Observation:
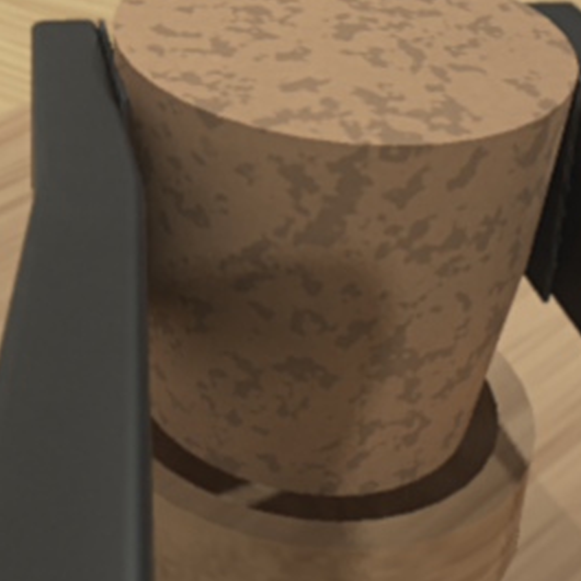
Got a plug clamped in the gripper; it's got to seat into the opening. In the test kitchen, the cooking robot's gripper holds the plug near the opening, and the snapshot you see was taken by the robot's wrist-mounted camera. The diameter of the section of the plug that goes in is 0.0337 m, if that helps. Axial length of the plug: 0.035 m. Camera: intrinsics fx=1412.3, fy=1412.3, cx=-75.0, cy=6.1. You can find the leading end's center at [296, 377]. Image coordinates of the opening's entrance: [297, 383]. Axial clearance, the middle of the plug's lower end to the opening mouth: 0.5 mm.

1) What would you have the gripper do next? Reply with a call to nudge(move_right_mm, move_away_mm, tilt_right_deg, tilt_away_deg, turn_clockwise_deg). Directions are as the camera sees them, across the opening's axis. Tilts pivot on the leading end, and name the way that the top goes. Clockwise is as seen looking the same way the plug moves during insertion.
nudge(0.1, -0.2, -1, 1, 0)
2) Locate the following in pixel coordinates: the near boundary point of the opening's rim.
[284, 516]
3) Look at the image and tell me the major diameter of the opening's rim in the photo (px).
397
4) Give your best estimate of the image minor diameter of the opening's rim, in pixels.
239
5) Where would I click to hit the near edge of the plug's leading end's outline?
[286, 490]
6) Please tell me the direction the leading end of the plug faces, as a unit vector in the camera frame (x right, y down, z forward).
[0.02, 0.91, 0.42]
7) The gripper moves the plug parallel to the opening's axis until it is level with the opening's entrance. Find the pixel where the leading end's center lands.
[296, 381]
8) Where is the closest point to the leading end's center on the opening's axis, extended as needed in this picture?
[297, 379]
